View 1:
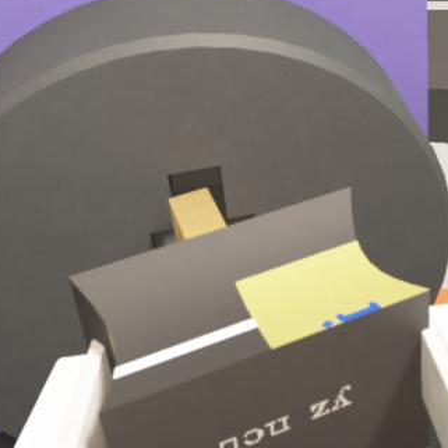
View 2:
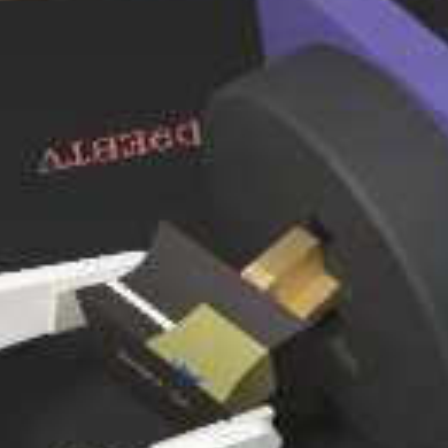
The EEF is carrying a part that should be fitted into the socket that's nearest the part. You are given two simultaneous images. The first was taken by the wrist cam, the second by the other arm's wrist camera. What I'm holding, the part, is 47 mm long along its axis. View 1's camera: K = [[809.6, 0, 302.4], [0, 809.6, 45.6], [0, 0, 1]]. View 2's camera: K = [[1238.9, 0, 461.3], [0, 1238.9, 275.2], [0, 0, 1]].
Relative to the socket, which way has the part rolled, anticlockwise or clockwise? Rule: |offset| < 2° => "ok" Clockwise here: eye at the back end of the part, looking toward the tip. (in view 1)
ok

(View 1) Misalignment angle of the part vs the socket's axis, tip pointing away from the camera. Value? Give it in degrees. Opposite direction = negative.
-1

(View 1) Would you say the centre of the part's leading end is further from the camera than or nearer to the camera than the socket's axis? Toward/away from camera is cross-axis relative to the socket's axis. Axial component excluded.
further

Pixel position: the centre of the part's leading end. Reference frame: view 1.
[193, 228]

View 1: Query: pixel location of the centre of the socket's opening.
[200, 213]

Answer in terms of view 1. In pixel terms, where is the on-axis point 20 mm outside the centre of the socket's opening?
[211, 287]

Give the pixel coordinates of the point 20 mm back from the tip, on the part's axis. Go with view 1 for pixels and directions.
[225, 301]

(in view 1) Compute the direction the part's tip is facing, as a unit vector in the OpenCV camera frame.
[-0.38, -0.41, 0.83]

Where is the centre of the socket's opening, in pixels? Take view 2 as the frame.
[324, 252]

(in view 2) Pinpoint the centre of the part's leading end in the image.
[312, 256]

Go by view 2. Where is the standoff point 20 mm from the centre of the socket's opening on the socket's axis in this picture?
[253, 295]

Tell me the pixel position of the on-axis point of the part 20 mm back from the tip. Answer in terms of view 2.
[251, 310]

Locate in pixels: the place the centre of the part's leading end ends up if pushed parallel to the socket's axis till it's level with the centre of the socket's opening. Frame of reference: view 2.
[320, 251]

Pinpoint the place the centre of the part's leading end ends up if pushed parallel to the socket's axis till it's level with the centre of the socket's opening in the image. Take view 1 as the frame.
[192, 220]
